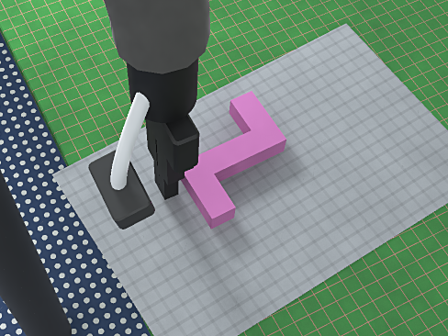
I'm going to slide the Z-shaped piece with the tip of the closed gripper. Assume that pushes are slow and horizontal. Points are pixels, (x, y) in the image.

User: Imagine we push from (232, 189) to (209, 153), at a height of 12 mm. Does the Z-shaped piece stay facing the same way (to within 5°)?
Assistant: No.

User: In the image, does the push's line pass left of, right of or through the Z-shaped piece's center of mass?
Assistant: Left of it

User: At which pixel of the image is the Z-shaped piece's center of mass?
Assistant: (232, 157)

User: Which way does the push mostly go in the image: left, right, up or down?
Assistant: up
